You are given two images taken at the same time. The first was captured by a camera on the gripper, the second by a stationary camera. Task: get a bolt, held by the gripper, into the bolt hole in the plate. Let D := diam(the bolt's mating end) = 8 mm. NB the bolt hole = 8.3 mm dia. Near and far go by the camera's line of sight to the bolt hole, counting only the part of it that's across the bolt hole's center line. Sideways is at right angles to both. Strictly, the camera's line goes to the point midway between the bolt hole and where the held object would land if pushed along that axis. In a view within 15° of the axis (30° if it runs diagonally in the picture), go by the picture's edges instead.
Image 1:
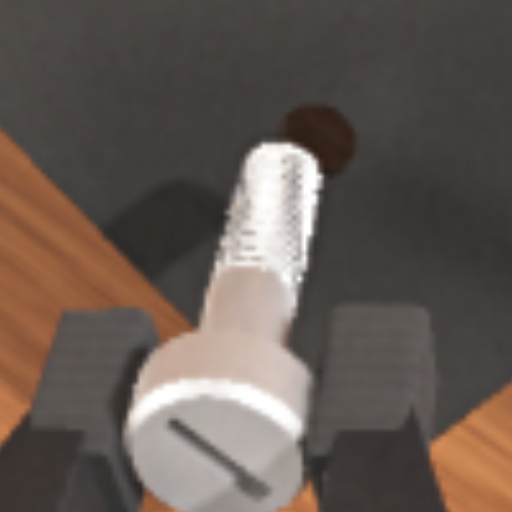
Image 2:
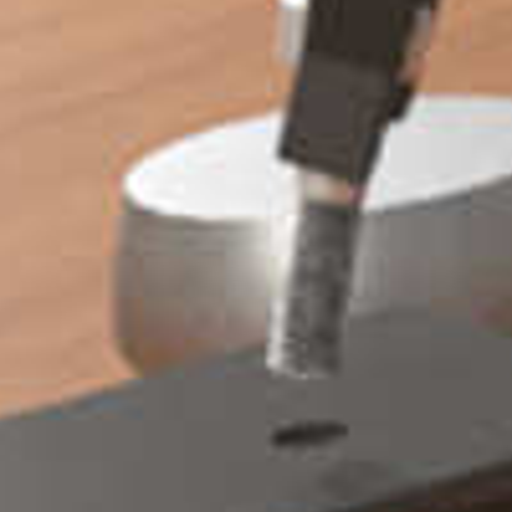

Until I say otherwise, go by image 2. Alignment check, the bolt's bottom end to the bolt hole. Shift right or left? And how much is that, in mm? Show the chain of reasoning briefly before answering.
Tip at (304, 370), bolt hole at (308, 434)
Gap along the axis ≈ 7.7 mm
Pushed straight in, it lands at (313, 440)
Its miss has a component of 4.0 px right
Scale that way ≈ 9.41 px/mm
Offset = 4.0 / 9.41 = 0.4 mm
Final answer: 0.4 mm left
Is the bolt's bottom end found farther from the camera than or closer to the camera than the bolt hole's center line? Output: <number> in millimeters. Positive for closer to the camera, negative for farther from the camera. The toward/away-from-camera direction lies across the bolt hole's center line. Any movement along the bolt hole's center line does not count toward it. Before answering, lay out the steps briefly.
Image 2: tip at (304, 370), bolt hole at (308, 434)
Image 1: tip at (280, 175), bolt hole at (315, 142)
Let g be the gap along the axis, d the offset away from image 2's camera, and s the offset to the right in image 2
s ≈ 0.4 mm
In image 2 it looks 6.7 mm out along the axis: 0.95 g + 0.3 d = 6.7
In image 1 it looks 4.5 mm out along the axis: 0.35 g - 0.67 d + 0.66 s = 4.5
Solving: g = 7.8 mm, d = -2.3 mm
Final answer: 2.3
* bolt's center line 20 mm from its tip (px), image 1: (251, 302)
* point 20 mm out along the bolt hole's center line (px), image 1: (275, 210)
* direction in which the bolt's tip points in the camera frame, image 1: [-0.04, -0.67, 0.74]
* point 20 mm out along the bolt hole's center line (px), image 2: (285, 252)
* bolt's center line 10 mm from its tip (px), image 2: (318, 279)
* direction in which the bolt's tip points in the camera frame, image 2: [-0.12, 0.90, 0.42]
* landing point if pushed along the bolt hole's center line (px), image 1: (295, 151)
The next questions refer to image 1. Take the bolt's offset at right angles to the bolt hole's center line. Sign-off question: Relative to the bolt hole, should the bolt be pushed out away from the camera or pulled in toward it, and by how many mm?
In toward the camera, 1.9 mm
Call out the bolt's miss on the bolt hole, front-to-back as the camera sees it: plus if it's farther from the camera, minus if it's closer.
+1.9 mm
